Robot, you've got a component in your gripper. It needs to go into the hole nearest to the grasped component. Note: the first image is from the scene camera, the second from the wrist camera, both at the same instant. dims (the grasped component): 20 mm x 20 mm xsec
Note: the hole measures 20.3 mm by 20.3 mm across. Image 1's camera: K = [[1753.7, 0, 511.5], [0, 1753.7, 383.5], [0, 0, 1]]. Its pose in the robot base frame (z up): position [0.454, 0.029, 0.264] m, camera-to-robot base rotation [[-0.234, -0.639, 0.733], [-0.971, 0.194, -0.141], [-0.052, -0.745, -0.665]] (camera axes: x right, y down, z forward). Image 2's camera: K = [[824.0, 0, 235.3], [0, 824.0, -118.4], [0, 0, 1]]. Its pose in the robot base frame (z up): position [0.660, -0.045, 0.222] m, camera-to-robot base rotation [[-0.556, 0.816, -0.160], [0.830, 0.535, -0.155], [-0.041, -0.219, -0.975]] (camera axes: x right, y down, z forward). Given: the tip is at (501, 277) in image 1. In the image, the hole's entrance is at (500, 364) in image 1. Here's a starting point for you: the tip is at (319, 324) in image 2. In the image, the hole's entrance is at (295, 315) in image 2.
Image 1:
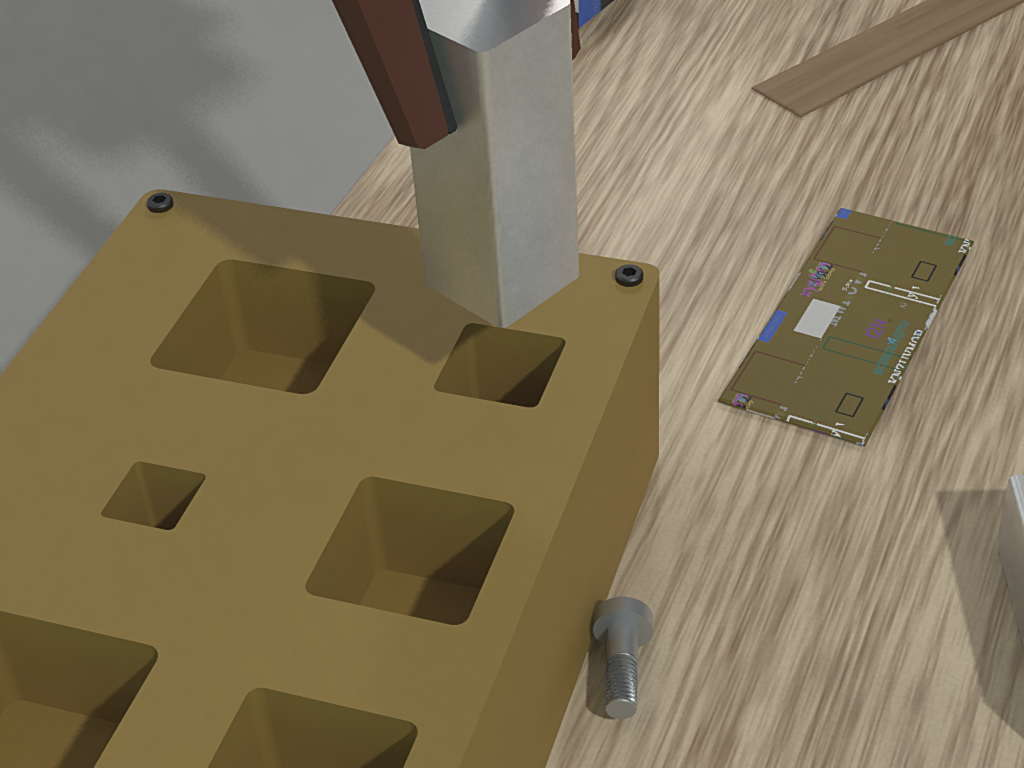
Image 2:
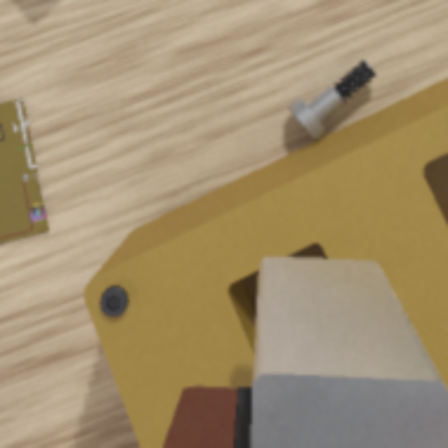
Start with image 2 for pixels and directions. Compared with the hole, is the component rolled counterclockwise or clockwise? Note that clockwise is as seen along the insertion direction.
Clockwise
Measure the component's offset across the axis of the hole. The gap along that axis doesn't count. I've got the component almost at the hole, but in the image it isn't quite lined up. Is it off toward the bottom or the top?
top
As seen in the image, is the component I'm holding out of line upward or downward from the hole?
upward
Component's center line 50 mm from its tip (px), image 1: (483, 25)
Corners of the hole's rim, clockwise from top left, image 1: (466, 321), (567, 338), (536, 409), (431, 390)
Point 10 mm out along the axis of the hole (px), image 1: (497, 322)
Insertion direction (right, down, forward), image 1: [0.05, 0.74, 0.67]
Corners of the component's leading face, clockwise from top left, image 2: (259, 256), (380, 261), (382, 396), (256, 390)
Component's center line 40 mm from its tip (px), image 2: (339, 430)
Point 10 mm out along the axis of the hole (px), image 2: (296, 331)
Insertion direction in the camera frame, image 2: [0.04, 0.22, 0.97]
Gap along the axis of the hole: 25.2 mm
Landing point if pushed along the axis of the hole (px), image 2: (311, 284)
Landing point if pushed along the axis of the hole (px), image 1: (509, 385)
